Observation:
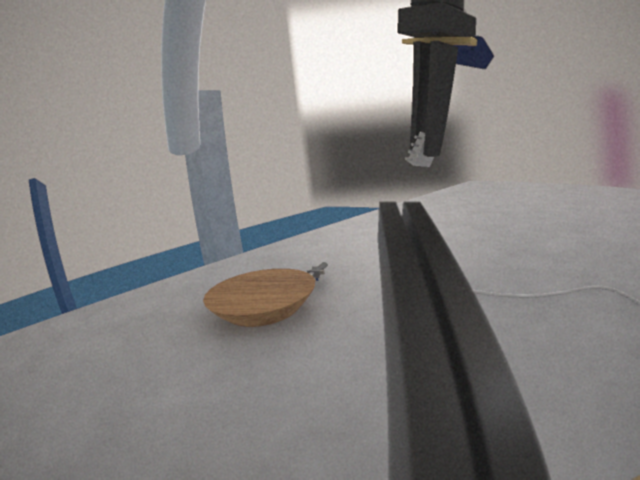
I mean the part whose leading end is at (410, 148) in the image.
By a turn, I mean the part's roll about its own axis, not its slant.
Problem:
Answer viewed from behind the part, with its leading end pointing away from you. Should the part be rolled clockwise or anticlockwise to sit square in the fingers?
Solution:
Clockwise

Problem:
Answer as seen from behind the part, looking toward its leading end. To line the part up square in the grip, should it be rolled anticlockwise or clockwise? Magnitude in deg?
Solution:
Clockwise, 13.2 deg

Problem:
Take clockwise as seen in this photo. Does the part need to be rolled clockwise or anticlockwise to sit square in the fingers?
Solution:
Anticlockwise

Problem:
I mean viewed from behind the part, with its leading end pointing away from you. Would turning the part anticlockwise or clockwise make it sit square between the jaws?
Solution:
Clockwise
